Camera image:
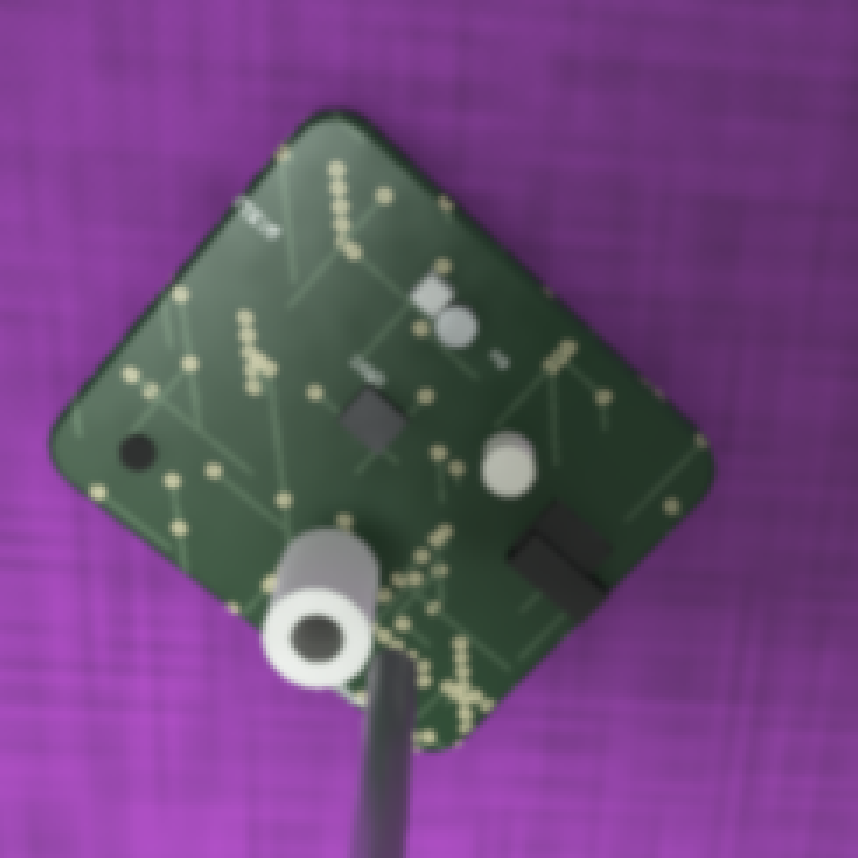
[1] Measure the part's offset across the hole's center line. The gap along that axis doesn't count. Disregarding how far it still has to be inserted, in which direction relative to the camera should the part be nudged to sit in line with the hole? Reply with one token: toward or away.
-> away
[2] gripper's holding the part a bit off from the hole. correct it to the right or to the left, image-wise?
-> to the left
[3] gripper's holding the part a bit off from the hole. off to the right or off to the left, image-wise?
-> to the right
